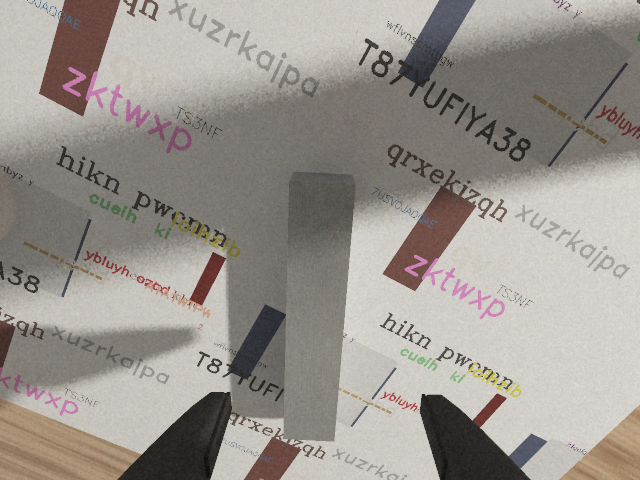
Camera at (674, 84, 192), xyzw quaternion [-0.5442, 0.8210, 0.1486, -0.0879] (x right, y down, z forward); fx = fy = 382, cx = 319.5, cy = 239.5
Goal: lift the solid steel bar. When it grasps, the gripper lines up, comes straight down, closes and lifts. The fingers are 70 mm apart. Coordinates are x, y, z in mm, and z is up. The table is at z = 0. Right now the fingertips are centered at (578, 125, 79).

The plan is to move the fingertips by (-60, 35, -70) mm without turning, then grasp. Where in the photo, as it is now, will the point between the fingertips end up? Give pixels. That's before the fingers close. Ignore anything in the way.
(311, 407)

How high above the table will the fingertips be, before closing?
9 mm

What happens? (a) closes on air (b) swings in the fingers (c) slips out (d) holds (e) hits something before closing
b
